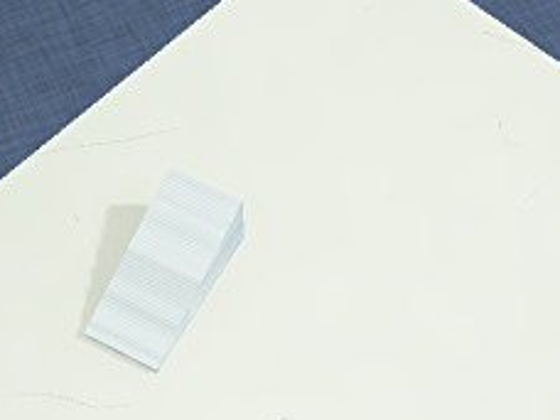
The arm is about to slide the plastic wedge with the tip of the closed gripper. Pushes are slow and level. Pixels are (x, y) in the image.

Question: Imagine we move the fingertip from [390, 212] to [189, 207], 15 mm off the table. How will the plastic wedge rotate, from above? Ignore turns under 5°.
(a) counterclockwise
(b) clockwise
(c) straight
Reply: a
